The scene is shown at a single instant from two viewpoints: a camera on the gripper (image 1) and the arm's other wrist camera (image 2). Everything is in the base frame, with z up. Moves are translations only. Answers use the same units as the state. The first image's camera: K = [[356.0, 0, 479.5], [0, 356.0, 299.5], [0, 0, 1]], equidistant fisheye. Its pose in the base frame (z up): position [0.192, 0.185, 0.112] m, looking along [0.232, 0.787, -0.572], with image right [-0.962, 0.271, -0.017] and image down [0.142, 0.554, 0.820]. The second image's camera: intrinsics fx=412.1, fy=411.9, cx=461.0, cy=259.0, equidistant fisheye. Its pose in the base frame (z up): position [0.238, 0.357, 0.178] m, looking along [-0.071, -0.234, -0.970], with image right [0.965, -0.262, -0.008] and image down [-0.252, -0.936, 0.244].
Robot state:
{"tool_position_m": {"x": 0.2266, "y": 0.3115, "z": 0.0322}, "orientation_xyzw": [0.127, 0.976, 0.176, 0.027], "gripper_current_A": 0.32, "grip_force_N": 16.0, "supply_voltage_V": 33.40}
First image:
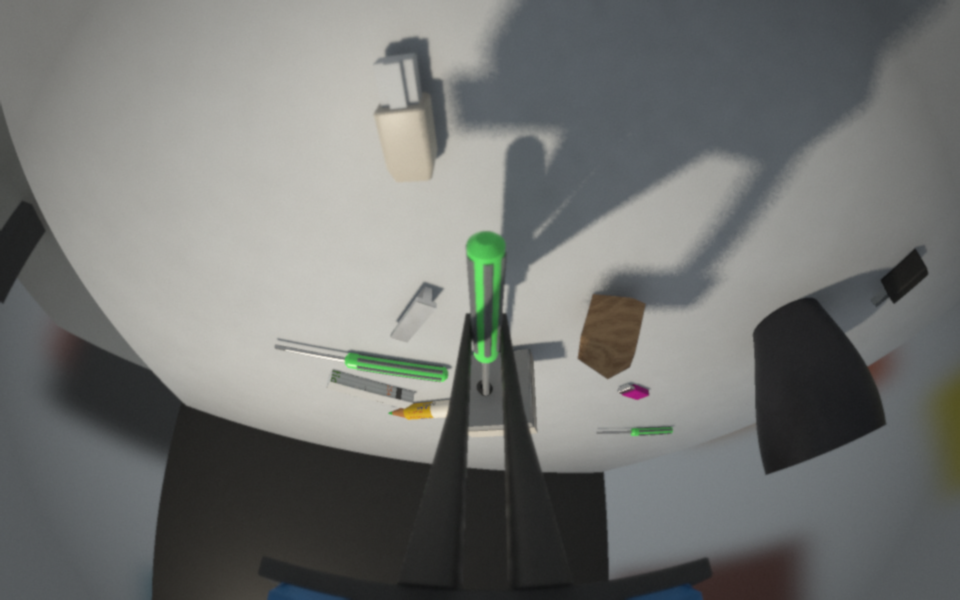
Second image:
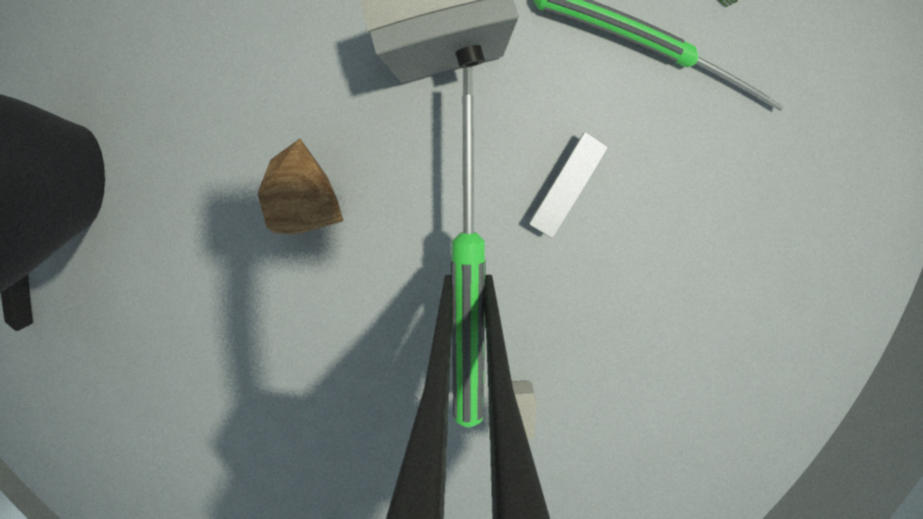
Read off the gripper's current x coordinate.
0.2266
